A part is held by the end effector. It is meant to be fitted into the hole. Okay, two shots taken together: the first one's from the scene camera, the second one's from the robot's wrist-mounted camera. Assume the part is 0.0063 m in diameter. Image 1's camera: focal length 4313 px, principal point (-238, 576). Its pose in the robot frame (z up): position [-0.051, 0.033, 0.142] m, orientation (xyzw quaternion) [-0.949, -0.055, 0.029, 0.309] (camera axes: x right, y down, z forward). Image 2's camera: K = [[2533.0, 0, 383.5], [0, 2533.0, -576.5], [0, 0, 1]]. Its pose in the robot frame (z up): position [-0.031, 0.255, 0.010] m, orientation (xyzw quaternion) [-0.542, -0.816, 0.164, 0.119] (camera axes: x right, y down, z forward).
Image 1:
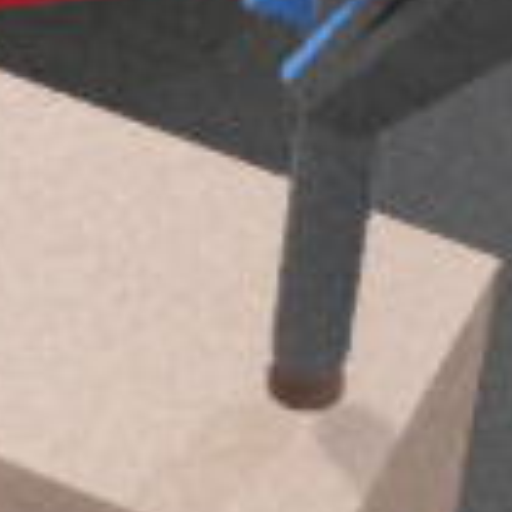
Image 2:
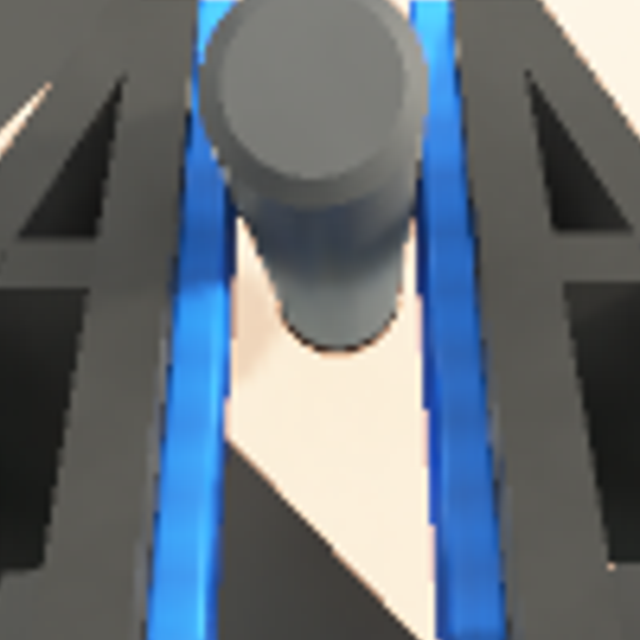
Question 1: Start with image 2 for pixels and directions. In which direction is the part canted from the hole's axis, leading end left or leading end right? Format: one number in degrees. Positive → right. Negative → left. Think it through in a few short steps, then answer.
Leading end at (338, 281)
50 mm back along its center line: (321, 148)
If it were straight, that would be at (338, 146)
The difference has a component of 16.7 px left
At about 31.73 px/mm, that's 16.7 / 31.73 = 0.5 mm
Its upper end leans asin(0.5 / 50) = 1° that way, so its leading end points right
=> 1
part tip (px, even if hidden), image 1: (308, 353)
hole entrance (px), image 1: (305, 380)
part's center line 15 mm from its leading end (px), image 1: (325, 229)
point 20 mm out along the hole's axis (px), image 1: (326, 215)
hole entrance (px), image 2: (338, 288)
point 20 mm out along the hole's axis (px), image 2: (338, 250)
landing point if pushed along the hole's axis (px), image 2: (338, 287)
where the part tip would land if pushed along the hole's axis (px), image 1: (305, 380)
